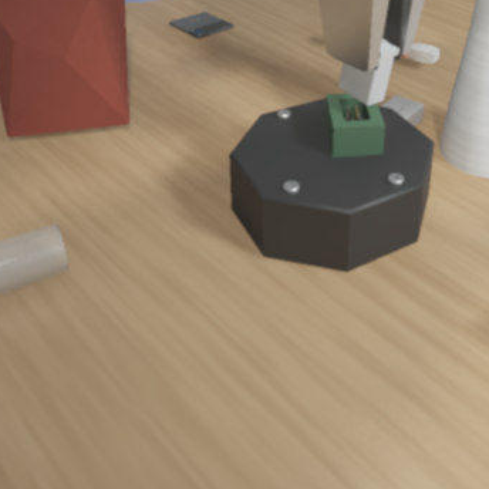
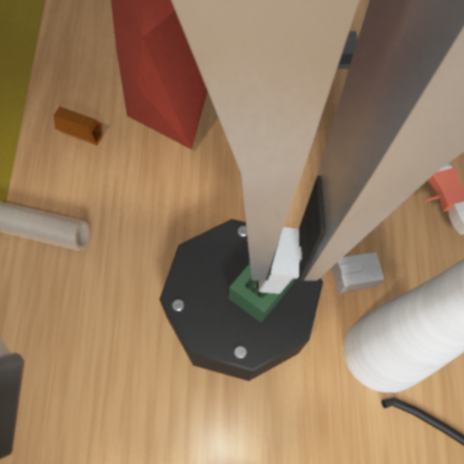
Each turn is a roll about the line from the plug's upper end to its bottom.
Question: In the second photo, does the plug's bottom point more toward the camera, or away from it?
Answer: away
